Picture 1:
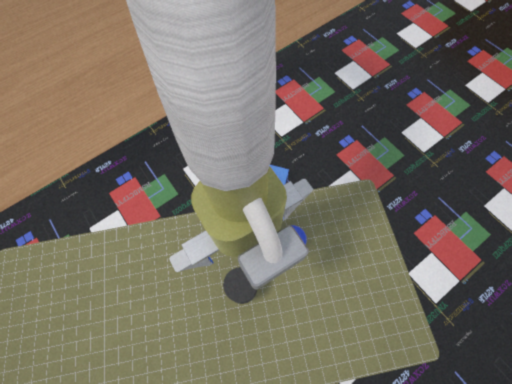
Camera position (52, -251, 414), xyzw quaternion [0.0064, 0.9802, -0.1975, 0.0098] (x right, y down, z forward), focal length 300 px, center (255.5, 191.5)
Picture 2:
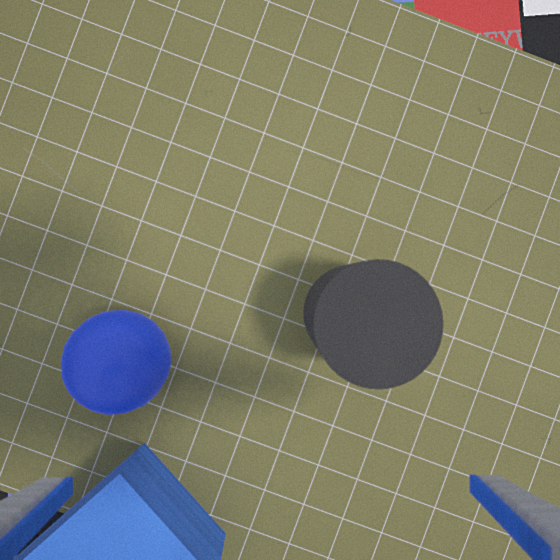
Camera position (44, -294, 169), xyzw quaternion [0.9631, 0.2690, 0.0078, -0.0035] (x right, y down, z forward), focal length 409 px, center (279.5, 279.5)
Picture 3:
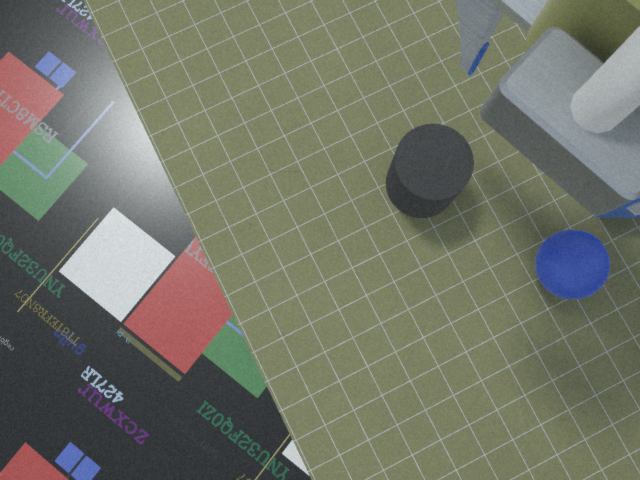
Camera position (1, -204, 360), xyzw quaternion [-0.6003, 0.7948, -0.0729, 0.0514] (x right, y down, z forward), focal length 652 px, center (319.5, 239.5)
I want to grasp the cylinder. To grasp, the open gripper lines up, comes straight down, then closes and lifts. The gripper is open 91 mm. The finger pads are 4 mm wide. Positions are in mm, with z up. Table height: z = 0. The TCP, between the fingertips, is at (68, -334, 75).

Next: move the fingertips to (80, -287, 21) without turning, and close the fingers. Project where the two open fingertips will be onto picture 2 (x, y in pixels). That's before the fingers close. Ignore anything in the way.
(241, 316) and (490, 316)

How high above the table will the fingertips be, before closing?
21 mm

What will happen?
It's held firmly, and lifts cleanly.

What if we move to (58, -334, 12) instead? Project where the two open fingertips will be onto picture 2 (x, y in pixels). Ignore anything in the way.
(130, 389) and (367, 388)

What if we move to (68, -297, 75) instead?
(156, 348) and (548, 347)

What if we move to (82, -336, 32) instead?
(167, 448) and (438, 446)
